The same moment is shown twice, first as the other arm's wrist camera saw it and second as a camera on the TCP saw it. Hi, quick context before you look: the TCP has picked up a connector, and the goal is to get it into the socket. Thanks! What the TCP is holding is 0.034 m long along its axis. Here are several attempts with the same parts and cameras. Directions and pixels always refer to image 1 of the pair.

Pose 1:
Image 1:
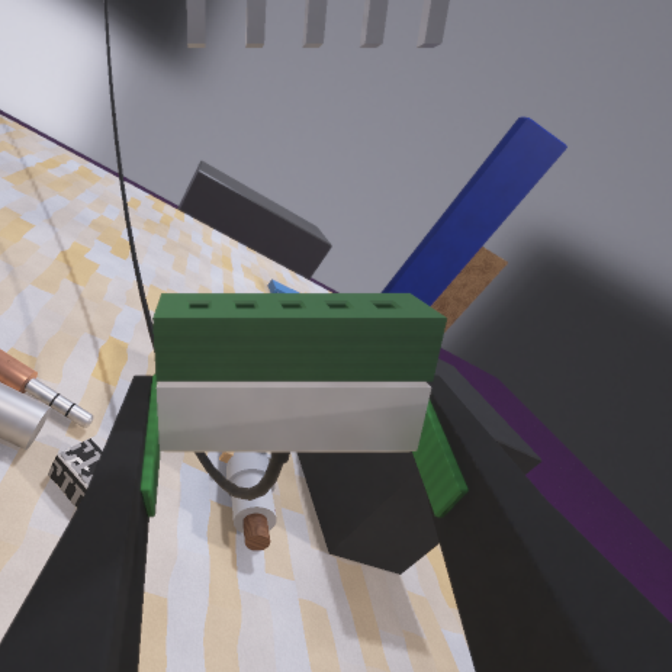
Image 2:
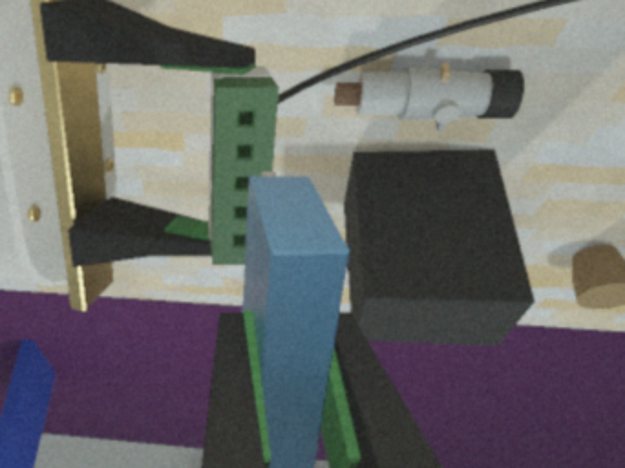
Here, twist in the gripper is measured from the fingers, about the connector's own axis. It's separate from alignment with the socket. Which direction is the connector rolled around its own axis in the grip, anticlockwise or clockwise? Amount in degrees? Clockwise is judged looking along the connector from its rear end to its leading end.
0°
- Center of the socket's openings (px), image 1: [292, 304]
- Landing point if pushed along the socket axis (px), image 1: [292, 304]

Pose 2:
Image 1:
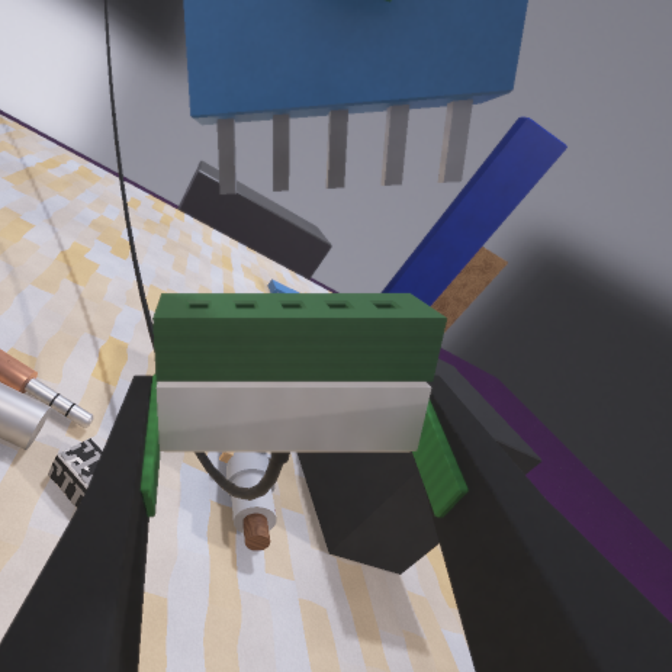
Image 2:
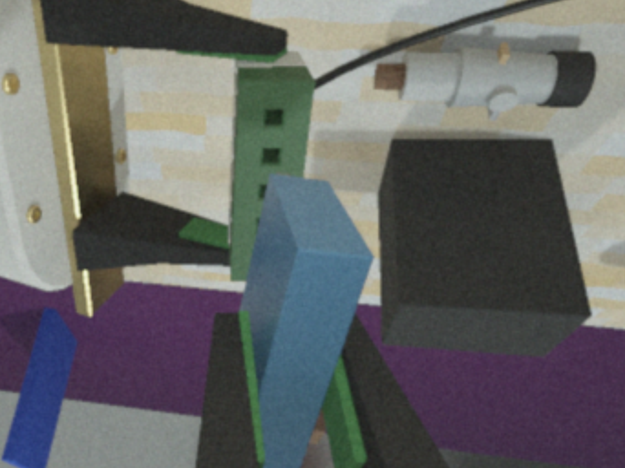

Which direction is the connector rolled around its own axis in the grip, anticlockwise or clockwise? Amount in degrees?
8° clockwise
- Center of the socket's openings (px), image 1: [292, 304]
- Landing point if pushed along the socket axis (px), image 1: [321, 308]
